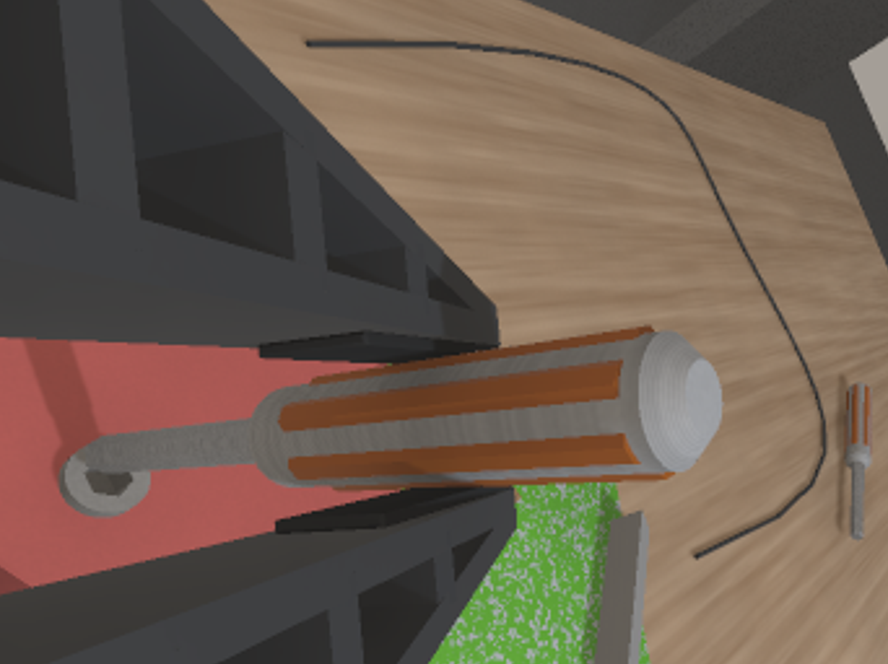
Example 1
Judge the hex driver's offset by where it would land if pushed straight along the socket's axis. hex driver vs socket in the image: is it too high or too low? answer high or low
high
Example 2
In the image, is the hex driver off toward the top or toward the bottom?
Top
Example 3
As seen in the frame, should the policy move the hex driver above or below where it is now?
Below
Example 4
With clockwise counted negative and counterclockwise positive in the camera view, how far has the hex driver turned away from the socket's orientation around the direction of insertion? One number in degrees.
-11.4°
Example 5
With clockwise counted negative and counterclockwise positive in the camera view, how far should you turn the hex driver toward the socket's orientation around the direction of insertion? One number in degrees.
+11.4°
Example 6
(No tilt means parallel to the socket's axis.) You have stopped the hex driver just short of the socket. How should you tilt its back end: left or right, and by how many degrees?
Left, 10.7°
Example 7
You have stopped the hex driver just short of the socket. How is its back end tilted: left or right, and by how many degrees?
Right, 10.7°
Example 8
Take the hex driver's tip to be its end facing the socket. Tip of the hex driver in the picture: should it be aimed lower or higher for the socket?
lower
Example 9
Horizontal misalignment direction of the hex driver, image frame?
left
